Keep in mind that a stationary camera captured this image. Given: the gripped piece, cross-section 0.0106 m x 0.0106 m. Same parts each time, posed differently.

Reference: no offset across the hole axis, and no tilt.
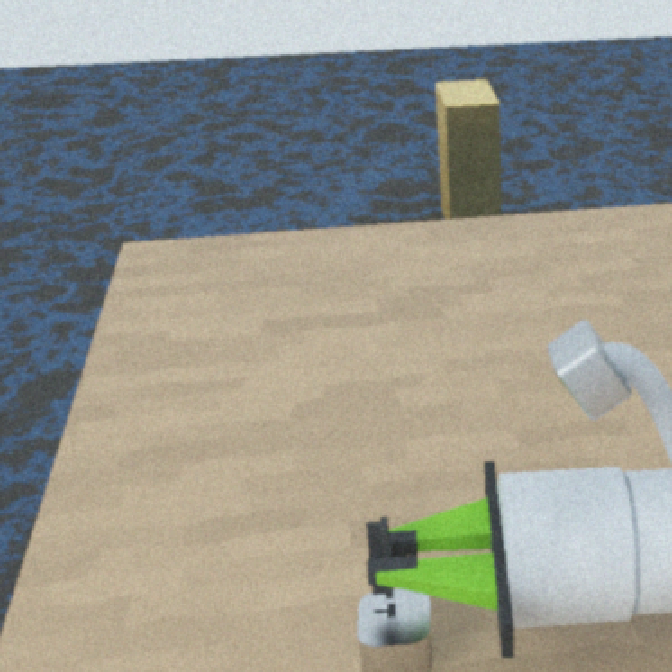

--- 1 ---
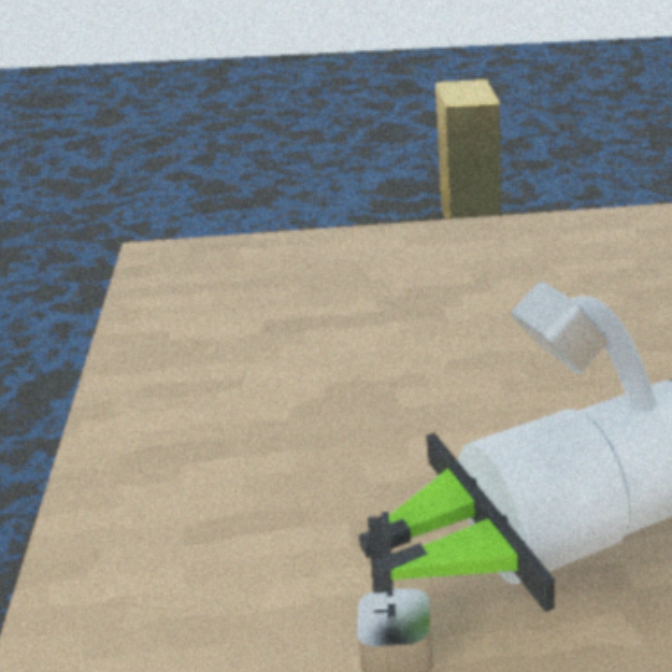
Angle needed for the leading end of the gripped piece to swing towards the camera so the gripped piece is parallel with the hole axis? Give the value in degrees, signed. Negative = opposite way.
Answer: -5

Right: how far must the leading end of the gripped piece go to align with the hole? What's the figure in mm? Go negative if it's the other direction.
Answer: -0.1

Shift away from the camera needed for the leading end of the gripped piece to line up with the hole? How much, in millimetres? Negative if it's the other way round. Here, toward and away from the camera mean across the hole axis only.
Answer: -1.5

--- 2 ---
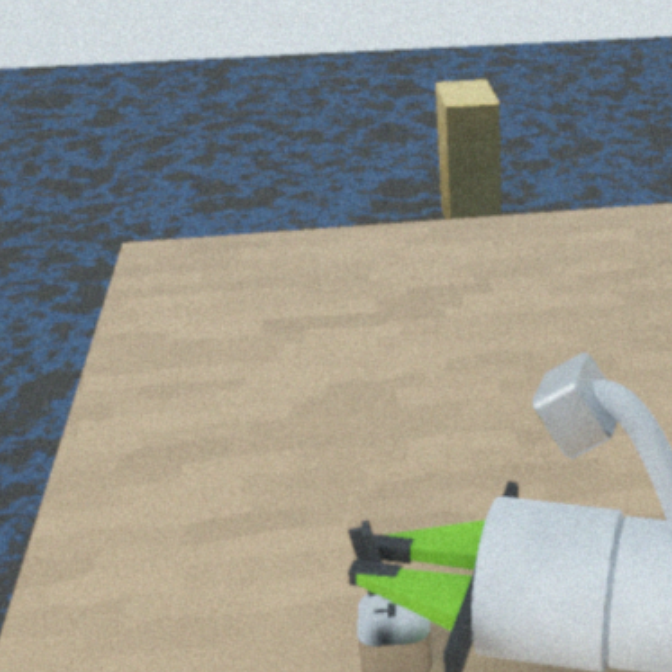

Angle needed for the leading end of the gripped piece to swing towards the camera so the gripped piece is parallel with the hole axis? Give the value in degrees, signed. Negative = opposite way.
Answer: +3

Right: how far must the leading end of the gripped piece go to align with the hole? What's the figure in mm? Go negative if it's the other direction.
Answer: +2.1

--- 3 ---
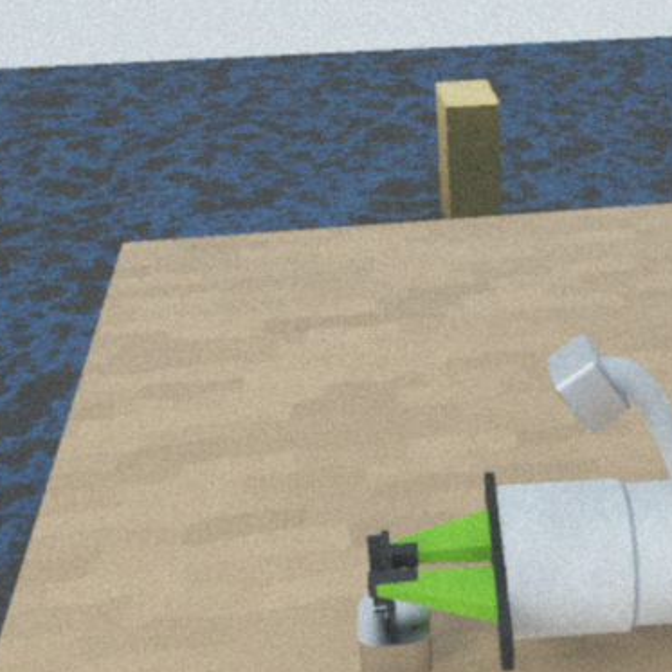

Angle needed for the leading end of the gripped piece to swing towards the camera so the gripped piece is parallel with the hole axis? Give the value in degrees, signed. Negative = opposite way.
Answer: 0

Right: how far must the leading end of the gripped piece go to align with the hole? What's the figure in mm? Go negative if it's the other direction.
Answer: 0.0
